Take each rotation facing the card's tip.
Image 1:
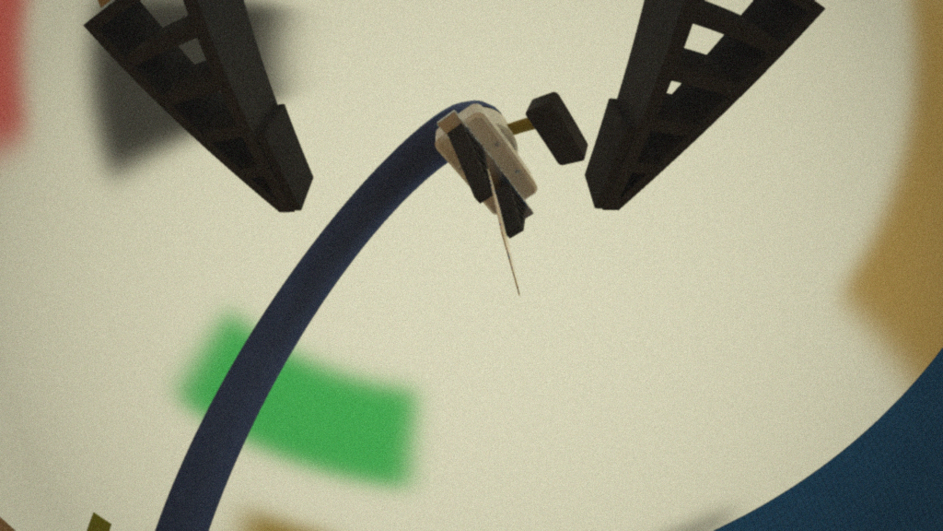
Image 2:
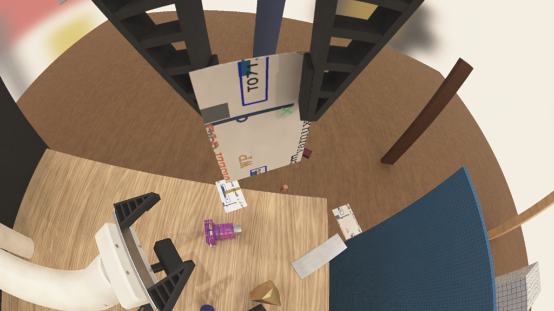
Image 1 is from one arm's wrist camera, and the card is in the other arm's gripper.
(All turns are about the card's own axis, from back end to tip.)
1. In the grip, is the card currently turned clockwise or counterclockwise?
clockwise
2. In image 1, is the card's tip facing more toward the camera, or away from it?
toward
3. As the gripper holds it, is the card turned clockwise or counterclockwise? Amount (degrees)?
clockwise, 20°
